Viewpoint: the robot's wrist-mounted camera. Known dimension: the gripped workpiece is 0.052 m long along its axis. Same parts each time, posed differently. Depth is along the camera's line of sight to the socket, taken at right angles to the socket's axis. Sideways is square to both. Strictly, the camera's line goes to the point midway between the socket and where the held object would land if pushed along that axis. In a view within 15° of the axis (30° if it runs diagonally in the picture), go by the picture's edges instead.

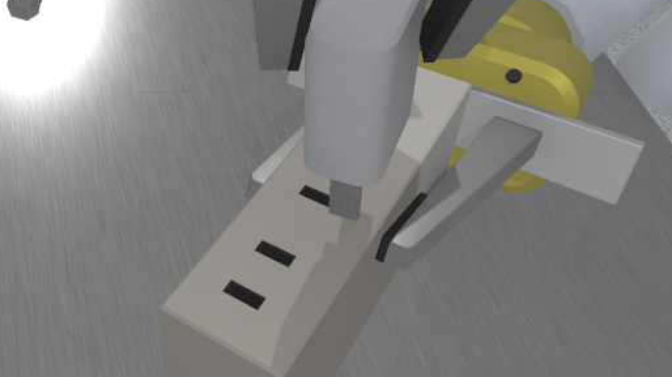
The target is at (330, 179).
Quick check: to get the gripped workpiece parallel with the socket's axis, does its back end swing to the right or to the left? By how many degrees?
right, 4 degrees
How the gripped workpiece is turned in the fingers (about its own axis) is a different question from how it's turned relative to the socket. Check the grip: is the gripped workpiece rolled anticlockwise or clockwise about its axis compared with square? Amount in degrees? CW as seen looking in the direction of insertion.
clockwise, 30 degrees
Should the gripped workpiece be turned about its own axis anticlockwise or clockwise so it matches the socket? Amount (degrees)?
clockwise, 7 degrees
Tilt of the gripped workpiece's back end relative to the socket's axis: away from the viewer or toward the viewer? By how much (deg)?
toward, 4 degrees
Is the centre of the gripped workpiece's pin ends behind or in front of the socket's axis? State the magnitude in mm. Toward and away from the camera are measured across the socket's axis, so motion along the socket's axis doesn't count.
in front, 8.6 mm
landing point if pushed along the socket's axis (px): (350, 210)
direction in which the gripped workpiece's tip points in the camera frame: [0.12, 0.72, 0.69]
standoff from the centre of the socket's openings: 5.1 mm

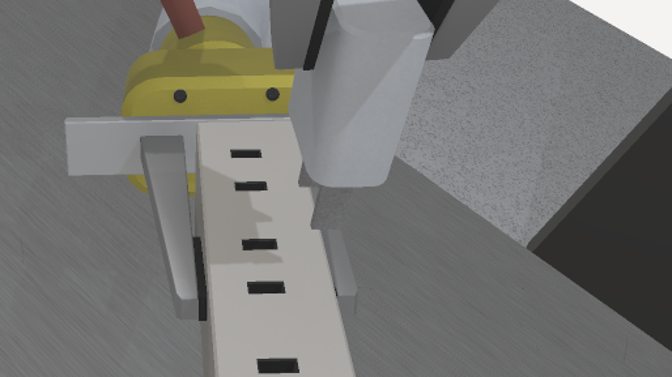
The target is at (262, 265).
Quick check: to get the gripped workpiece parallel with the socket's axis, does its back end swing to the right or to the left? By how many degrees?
left, 3 degrees
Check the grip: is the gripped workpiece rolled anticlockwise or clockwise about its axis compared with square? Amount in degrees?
anticlockwise, 3 degrees
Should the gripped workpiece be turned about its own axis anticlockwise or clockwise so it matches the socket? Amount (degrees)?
clockwise, 3 degrees
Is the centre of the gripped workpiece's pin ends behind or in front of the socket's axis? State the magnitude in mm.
behind, 3.9 mm
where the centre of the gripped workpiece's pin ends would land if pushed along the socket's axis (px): (309, 260)
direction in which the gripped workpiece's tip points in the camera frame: [-0.05, 0.77, 0.63]
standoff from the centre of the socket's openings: 17.6 mm

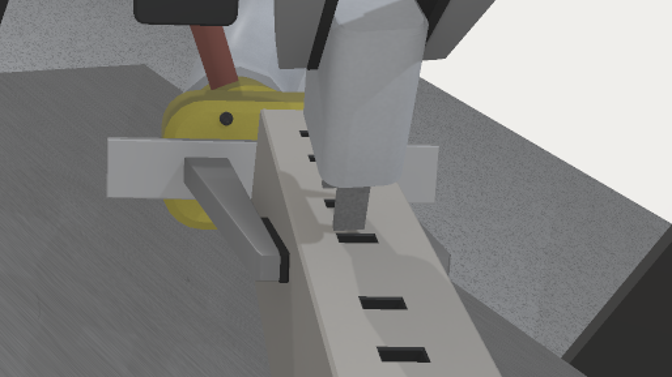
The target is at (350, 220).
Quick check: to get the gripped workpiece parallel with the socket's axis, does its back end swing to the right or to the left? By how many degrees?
right, 2 degrees
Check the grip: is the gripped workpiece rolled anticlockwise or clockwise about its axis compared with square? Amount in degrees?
0 degrees
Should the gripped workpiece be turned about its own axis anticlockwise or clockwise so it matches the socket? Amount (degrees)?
0 degrees
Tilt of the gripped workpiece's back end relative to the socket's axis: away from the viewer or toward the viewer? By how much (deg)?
toward, 12 degrees
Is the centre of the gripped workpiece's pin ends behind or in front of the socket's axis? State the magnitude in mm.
behind, 1.3 mm
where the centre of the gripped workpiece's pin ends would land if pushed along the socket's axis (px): (340, 215)
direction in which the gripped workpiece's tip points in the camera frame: [0.06, 0.78, 0.63]
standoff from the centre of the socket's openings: 2.1 mm

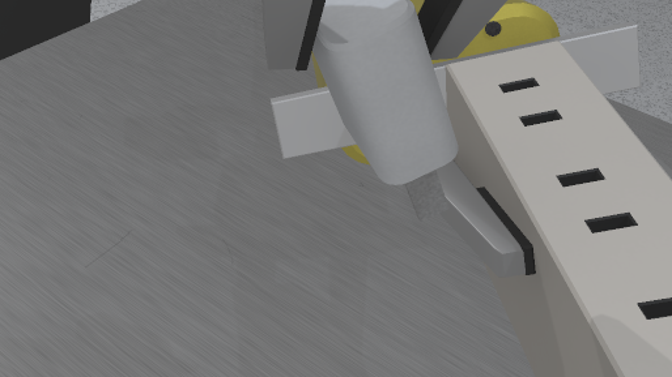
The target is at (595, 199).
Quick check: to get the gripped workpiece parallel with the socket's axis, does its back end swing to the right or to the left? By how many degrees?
right, 11 degrees
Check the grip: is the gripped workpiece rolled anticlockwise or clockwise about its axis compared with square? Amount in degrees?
anticlockwise, 10 degrees
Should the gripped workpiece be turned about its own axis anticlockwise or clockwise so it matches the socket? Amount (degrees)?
clockwise, 10 degrees
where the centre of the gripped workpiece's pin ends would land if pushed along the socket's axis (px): (420, 197)
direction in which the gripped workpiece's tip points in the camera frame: [0.43, 0.71, 0.56]
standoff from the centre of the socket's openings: 0.9 mm

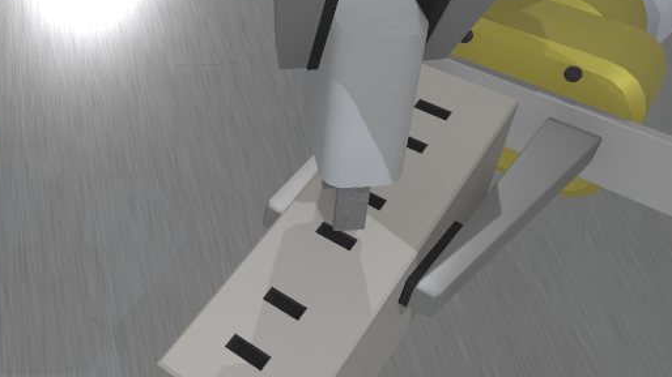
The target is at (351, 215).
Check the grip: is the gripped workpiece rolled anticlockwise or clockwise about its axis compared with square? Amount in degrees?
0 degrees
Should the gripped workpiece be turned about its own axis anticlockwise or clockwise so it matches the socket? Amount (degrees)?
clockwise, 41 degrees
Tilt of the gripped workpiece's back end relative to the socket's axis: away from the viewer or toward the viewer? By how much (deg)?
away, 7 degrees
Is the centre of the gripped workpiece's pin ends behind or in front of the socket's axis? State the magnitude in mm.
behind, 1.1 mm
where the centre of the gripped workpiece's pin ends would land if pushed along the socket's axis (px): (341, 210)
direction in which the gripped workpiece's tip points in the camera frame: [0.06, 0.78, 0.63]
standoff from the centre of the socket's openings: 1.1 mm

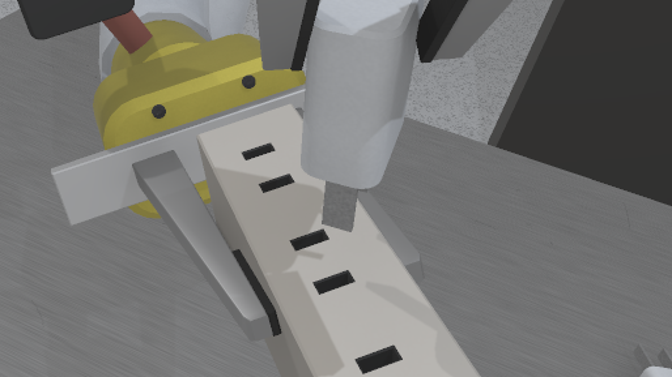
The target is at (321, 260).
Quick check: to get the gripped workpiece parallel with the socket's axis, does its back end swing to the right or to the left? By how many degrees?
left, 7 degrees
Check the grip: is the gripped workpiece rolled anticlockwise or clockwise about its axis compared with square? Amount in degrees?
clockwise, 27 degrees
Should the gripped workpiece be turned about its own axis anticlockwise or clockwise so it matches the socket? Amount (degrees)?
anticlockwise, 41 degrees
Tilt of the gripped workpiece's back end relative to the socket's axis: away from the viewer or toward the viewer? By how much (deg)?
away, 2 degrees
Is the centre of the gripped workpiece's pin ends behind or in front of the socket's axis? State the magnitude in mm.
behind, 6.6 mm
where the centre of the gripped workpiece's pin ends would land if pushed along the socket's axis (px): (347, 235)
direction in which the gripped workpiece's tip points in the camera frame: [0.06, 0.78, 0.63]
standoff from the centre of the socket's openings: 9.5 mm
